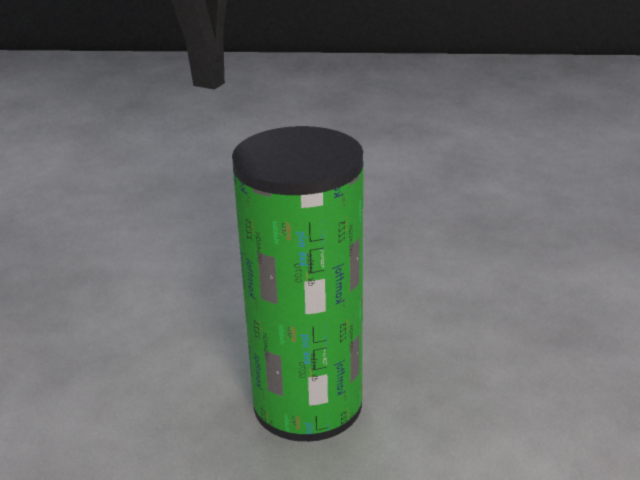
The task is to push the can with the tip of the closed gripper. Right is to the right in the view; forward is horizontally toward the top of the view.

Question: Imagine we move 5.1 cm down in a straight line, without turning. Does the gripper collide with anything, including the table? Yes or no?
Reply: No
